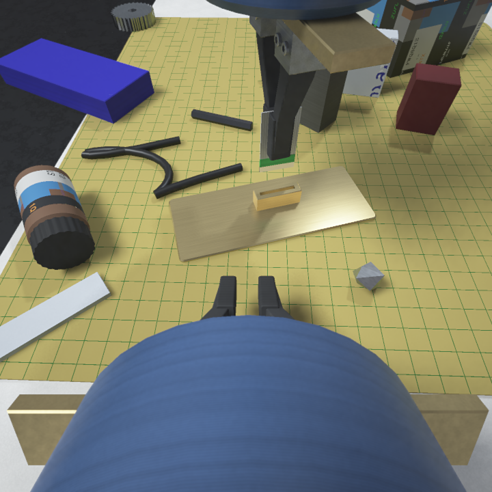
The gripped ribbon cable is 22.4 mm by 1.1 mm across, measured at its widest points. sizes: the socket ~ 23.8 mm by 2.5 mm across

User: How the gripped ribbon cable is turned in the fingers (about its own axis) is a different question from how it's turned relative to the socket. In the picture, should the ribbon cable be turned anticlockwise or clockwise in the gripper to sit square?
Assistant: anticlockwise

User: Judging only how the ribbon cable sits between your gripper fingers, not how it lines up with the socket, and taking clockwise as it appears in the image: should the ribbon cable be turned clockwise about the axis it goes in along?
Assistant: No

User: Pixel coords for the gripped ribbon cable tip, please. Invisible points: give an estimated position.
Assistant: (276, 169)

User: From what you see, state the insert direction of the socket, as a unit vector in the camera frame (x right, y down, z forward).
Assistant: [0.00, 0.58, 0.82]

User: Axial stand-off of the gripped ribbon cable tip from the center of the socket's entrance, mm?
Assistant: 13.0 mm

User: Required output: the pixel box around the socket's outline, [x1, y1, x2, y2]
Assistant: [259, 185, 295, 195]

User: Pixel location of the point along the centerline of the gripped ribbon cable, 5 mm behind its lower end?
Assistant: (277, 162)

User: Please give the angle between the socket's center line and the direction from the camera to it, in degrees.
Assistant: 46°

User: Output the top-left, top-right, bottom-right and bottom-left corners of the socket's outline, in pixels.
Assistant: (259, 192), (294, 185), (295, 188), (260, 195)

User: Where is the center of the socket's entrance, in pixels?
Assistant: (277, 190)

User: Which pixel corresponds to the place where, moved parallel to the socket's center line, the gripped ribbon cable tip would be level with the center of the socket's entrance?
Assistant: (275, 184)

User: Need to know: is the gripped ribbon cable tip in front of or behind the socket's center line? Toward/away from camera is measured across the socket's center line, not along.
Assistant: behind

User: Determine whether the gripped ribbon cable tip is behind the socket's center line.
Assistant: yes

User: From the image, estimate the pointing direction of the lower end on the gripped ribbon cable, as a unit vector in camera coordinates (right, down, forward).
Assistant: [0.00, 0.58, 0.82]

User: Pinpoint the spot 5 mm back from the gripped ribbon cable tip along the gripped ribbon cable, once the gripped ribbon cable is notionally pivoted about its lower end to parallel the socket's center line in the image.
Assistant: (277, 162)
